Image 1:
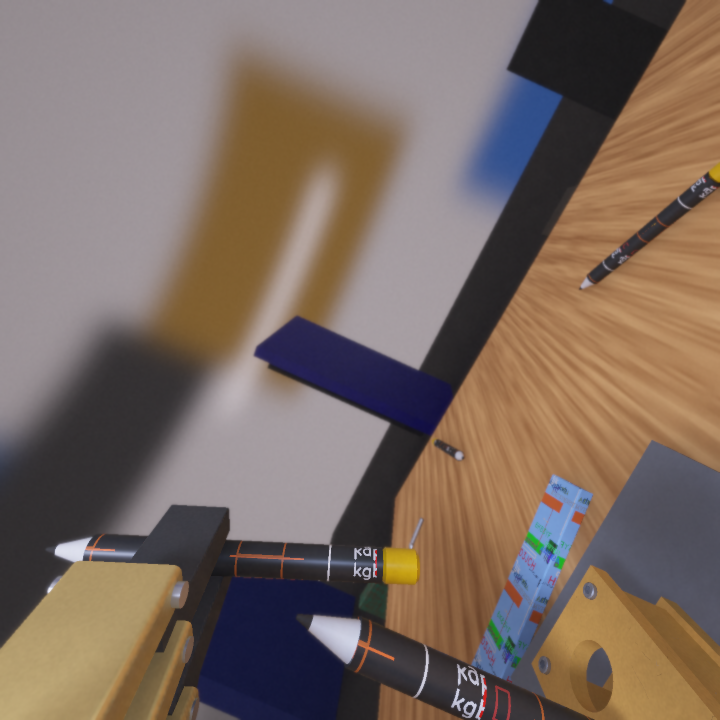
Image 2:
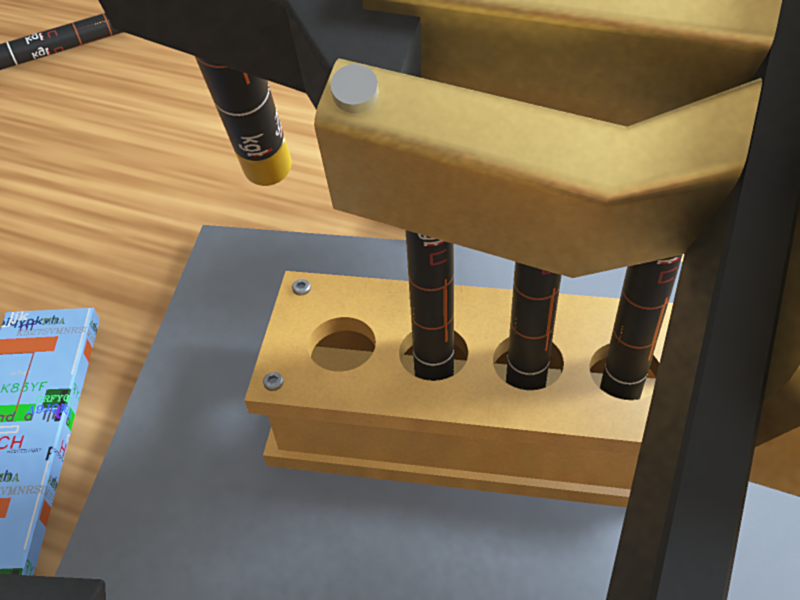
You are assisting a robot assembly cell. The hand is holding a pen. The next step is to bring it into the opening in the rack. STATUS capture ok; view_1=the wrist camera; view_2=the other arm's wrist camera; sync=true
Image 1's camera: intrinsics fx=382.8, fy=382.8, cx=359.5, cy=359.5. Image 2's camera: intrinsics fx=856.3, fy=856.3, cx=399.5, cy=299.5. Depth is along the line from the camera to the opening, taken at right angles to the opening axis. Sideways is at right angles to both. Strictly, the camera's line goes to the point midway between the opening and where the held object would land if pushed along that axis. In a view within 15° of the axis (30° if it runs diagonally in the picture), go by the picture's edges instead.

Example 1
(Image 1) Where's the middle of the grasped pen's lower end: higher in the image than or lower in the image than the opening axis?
Higher

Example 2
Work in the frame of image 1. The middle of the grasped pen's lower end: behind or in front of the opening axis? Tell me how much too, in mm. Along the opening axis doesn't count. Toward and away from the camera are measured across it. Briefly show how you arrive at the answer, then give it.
Image 1: leading end at (417, 566), opening at (590, 674)
Image 2: leading end at (267, 166), opening at (341, 343)
Let g be the gap along the axis, d the offset away from image 1's camera, and s the offset downward in image 1
s ≈ -7.4 mm
In image 1 it looks 44.9 mm out along the axis: 0.78 g + 0.63 d + 0.02 s = 44.9
In image 2 it looks -8.5 mm across the axis (right is positive): -0.97 d + 0.25 s = -8.5
Solving: g = 52.2 mm, d = 6.9 mm
Answer: Behind, 6.9 mm

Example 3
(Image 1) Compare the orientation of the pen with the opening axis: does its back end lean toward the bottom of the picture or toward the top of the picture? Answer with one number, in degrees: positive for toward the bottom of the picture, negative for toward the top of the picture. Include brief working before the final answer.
Leading end at (417, 566)
50 mm back along its center line: (249, 558)
If it were straight, that would be at (264, 498)
The difference has a component of 62.0 px toward the bottom of the picture
At about 3.79 px/mm, that's 62.0 / 3.79 = 16.4 mm
Its back end leans asin(16.4 / 50) = 19° that way, so its leading end points toward the top of the picture
Answer: 19
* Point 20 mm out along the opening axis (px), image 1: (524, 645)
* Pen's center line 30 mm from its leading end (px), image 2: (235, 76)
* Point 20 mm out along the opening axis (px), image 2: (332, 288)
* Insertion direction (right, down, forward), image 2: [0.05, 0.64, 0.76]
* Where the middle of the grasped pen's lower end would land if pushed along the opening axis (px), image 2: (304, 331)
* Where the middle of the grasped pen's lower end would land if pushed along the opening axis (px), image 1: (576, 637)

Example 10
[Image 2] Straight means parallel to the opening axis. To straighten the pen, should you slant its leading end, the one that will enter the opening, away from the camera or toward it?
toward

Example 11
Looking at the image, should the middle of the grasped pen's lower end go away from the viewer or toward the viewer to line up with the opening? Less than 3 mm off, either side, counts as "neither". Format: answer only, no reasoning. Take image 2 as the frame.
Toward

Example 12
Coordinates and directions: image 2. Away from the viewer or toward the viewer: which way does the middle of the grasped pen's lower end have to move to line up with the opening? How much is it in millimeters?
Toward, 5.7 mm
